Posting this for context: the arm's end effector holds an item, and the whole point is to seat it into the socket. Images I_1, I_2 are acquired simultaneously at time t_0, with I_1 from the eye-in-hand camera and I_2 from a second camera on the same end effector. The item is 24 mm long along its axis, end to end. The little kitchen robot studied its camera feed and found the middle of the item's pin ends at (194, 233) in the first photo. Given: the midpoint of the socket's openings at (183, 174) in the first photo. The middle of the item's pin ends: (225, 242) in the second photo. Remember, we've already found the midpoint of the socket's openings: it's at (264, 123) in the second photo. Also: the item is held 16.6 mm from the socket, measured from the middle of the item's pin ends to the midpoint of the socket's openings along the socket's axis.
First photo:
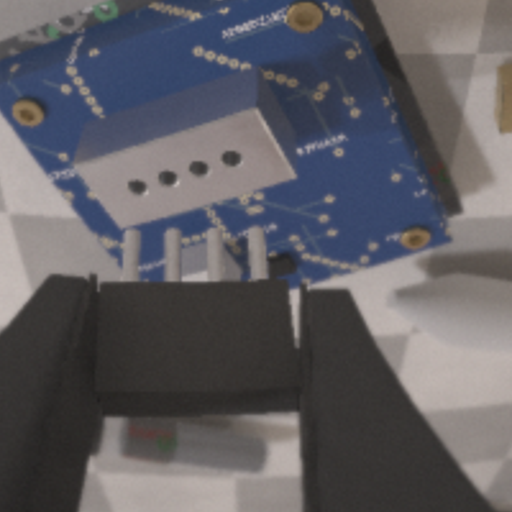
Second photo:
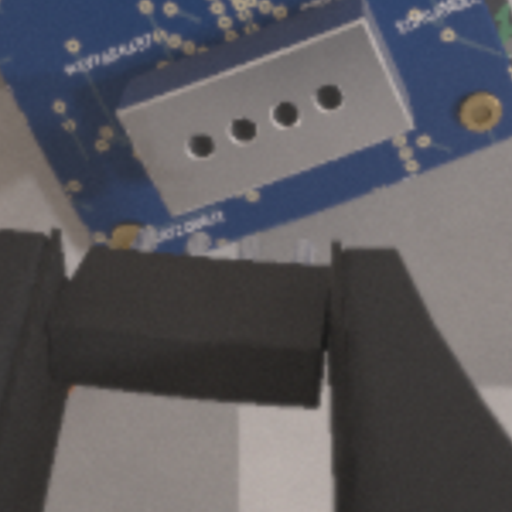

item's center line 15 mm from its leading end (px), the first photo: (196, 335)
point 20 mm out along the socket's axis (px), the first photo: (170, 280)
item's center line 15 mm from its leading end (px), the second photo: (199, 315)
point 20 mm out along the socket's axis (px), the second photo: (255, 212)
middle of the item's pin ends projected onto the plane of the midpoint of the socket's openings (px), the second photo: (236, 167)
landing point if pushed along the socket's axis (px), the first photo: (202, 146)
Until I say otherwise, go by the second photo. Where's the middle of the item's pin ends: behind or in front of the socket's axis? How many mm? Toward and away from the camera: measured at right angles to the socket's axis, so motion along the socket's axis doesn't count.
5.8 mm behind
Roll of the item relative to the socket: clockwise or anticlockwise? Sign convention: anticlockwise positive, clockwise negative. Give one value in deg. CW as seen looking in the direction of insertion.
-25
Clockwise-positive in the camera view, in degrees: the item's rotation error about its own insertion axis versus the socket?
25°
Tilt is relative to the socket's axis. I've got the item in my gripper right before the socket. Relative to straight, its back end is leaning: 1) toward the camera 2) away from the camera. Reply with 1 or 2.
1
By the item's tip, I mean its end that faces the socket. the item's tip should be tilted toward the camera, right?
yes
